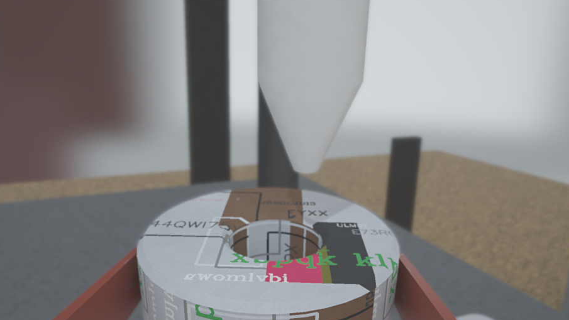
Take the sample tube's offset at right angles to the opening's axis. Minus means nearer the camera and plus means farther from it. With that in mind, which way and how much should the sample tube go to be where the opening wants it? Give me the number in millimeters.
+10.8 mm

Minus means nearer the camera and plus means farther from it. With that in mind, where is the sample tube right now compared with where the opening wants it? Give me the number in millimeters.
-10.8 mm

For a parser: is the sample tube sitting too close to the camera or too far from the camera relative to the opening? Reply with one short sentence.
It is too close to the camera.

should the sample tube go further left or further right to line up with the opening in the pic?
further left

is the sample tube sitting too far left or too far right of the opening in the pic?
too far right

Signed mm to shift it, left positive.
8.7 mm
